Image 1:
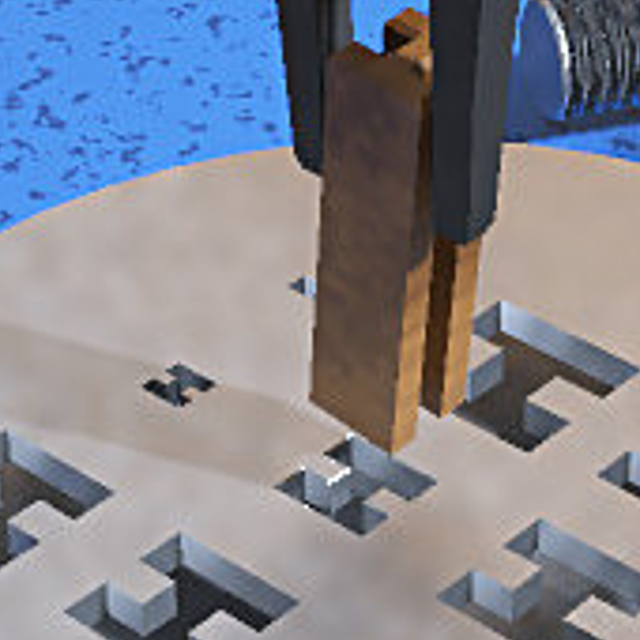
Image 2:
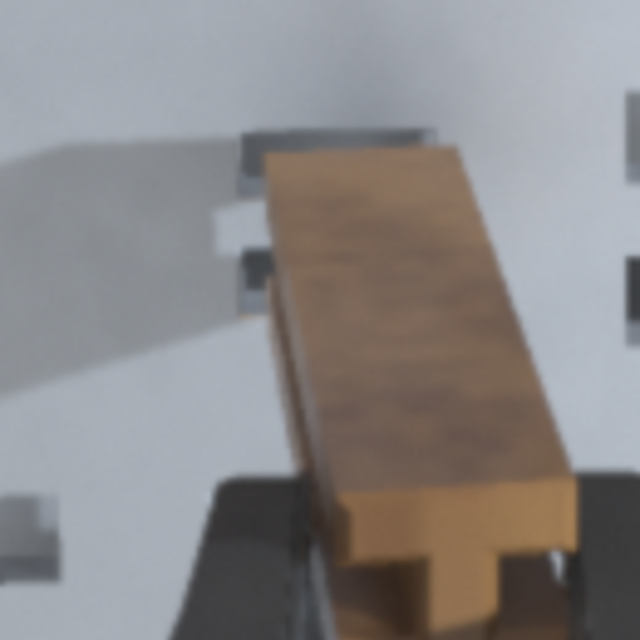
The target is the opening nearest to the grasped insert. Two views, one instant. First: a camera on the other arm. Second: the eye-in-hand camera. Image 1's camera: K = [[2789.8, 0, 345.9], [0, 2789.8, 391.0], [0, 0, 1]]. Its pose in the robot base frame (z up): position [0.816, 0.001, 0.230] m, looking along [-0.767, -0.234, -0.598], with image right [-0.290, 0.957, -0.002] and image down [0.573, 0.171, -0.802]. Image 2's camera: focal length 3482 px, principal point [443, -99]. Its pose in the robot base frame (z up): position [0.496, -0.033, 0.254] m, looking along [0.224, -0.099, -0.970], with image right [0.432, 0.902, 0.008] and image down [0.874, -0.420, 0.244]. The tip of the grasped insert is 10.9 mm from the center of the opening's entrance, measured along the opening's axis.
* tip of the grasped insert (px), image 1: [386, 406]
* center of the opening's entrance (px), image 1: [356, 484]
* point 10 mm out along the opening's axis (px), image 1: [356, 417]
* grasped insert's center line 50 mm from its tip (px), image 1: [414, 61]
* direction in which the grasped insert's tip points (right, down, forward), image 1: [-0.05, 0.73, 0.68]
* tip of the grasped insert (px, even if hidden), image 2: [360, 234]
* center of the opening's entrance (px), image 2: [336, 223]
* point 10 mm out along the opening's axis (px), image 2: [333, 273]
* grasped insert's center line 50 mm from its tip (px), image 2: [455, 591]
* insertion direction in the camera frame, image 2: [-0.01, -0.24, 0.97]
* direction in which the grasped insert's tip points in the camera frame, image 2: [-0.12, -0.29, 0.95]
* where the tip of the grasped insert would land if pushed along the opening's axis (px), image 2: [362, 182]
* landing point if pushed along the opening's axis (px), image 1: [385, 478]

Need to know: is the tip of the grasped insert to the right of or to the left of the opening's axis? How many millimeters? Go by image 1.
right, 3.5 mm

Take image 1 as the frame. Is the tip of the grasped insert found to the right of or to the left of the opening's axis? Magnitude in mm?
right, 3.5 mm

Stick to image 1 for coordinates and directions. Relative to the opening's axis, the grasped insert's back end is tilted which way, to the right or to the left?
right

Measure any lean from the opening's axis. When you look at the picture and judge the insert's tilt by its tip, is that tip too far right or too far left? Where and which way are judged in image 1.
The tip is too far left.

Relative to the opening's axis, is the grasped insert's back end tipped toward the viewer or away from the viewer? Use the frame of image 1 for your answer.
toward

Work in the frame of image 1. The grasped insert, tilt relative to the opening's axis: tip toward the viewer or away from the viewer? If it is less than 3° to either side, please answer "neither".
away

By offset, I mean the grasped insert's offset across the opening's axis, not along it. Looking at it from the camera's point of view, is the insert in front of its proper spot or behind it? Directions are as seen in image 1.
behind

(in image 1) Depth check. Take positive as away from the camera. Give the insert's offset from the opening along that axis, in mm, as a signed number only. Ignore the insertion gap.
+1.0
